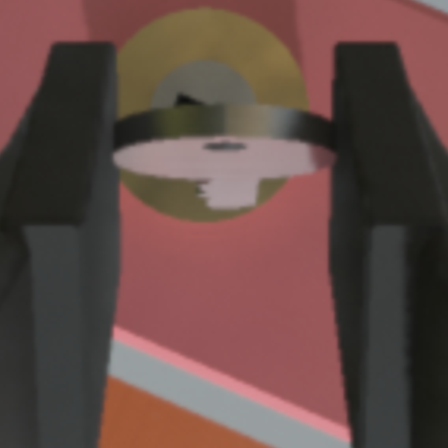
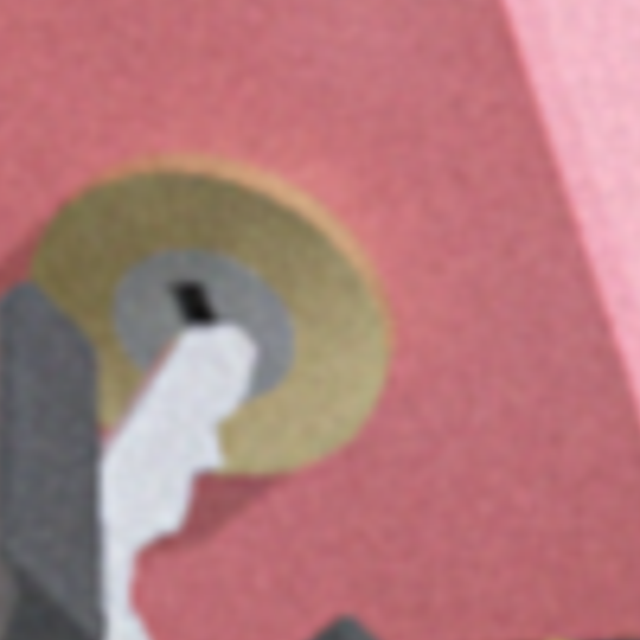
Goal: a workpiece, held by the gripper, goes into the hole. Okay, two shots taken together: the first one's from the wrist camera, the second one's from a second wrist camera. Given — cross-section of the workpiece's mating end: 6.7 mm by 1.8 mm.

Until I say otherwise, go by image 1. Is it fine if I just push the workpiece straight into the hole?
Not yet. Tilt the workpiece's rear end 10 degrees toward the bottom of the picture, pivoting on its tip. Turn it 23 degrees clockwise, as seen from its rear end. Shift the workpiece 2 mm left and 10 mm toward the top of the picture. Then push it straight in.
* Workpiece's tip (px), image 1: (223, 200)
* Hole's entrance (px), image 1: (203, 114)
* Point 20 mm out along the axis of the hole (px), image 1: (201, 106)
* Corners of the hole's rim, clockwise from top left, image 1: (179, 91), (237, 116), (228, 137), (170, 112)
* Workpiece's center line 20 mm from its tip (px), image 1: (224, 166)
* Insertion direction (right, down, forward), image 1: [0.00, 0.15, 0.99]
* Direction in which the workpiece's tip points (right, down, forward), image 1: [0.00, 0.32, 0.95]
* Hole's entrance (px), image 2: (203, 327)
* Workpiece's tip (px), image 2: (235, 342)
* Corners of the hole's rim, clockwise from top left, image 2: (167, 285), (201, 280), (239, 370), (205, 374)
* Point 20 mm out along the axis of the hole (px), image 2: (109, 517)
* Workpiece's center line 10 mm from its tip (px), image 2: (167, 452)
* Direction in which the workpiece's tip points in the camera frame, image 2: [0.44, -0.62, 0.65]
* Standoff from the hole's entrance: 11 mm
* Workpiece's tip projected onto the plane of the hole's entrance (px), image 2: (284, 238)
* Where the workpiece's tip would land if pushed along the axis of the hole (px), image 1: (223, 199)
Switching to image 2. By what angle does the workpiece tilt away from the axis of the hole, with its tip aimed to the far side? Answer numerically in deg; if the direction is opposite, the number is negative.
-9
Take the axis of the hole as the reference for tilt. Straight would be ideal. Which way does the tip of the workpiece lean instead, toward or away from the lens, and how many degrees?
Toward the lens, 9°
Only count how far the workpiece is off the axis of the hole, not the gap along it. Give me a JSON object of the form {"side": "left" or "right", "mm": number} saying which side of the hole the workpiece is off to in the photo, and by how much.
{"side": "right", "mm": 2}
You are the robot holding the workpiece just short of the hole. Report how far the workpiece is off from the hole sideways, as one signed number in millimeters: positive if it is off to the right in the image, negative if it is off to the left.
+2 mm
